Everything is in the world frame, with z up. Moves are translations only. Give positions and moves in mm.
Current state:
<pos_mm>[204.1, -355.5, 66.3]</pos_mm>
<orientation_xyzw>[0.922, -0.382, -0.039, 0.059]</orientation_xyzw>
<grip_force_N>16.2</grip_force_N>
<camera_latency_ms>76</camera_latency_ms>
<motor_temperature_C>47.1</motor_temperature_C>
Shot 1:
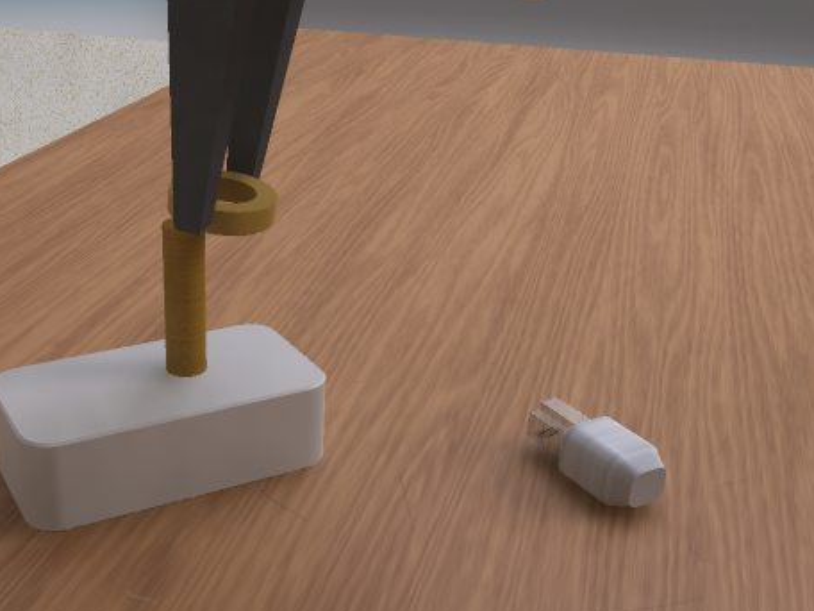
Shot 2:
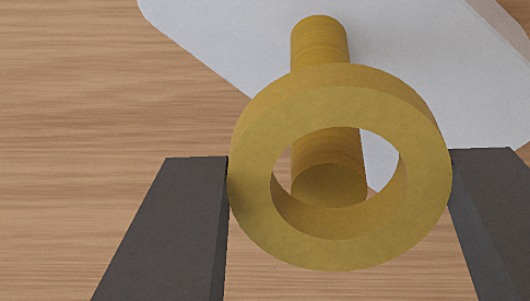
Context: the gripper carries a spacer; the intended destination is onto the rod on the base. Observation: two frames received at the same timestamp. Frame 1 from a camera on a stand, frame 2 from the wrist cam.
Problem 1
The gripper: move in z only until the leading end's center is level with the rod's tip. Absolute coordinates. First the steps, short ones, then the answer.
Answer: Now at [204.1, -355.5, 66.3]
Move by [0.0, 0.0, -3.7]
x: 204.1 + 0.0 = 204.1
y: -355.5 + 0.0 = -355.5
z: 66.3 - 3.7 = 62.6
Answer: [204.1, -355.5, 62.6]
